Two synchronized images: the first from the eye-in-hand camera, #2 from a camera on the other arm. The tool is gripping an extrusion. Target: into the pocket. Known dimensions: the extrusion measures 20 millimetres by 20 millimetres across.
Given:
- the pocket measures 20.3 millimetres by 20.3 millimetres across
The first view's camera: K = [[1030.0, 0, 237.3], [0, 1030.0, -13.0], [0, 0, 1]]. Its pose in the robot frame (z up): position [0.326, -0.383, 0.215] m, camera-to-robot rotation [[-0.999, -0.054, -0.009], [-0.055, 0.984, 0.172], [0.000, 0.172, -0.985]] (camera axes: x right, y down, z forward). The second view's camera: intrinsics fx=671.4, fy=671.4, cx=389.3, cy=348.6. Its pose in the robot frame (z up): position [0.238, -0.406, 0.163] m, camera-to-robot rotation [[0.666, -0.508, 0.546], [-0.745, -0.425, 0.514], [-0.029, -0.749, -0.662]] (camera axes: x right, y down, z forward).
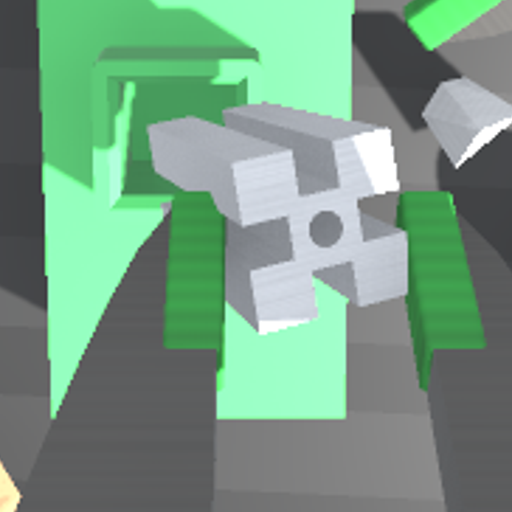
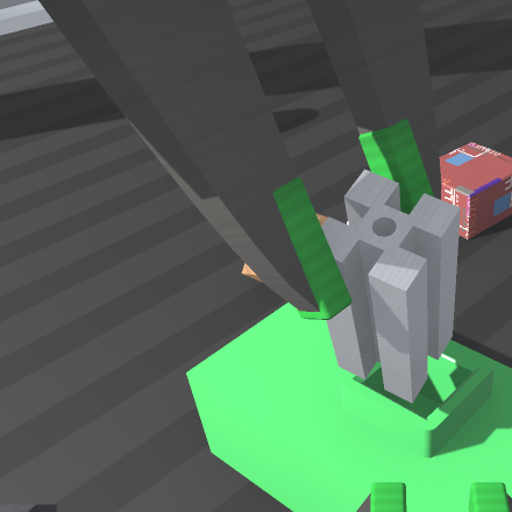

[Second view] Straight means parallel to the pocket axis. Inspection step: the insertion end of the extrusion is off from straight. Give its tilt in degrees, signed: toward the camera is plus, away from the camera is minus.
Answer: -21°
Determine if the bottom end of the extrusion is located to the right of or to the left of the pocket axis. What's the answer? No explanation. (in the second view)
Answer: Left
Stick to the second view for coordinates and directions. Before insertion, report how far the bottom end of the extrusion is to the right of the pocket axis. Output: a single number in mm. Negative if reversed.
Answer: -5.4
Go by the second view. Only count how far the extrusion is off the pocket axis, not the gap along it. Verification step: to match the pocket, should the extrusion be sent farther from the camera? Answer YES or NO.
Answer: YES
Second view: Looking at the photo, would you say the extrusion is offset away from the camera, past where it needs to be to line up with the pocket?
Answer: No
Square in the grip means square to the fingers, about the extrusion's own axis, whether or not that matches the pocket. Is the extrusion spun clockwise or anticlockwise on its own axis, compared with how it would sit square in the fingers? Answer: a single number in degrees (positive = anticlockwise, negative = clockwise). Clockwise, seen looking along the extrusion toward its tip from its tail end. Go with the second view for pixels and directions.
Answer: 10
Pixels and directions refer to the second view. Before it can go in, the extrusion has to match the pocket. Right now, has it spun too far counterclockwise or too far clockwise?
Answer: counterclockwise
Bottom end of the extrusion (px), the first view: (217, 174)
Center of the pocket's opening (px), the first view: (177, 143)
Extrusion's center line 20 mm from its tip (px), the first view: (254, 193)
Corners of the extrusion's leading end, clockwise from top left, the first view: (146, 125), (264, 101), (284, 221), (167, 249)
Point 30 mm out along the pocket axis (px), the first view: (165, 210)
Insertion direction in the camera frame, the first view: [0.00, -0.17, 0.99]
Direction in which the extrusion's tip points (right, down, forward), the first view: [-0.29, 0.04, 0.96]
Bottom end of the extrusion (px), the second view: (395, 351)
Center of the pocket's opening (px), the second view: (417, 372)
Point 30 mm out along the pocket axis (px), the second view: (417, 275)
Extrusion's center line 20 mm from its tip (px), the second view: (391, 307)
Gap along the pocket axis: 11.5 mm
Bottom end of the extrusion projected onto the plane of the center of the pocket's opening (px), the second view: (397, 385)
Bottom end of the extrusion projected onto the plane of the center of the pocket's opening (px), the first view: (218, 150)
